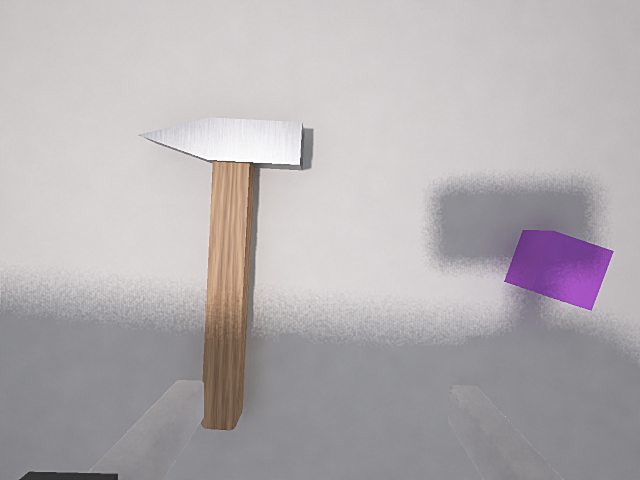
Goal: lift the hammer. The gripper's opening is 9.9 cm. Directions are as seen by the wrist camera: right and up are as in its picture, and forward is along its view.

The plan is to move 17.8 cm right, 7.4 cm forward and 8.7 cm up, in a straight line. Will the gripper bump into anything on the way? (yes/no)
no
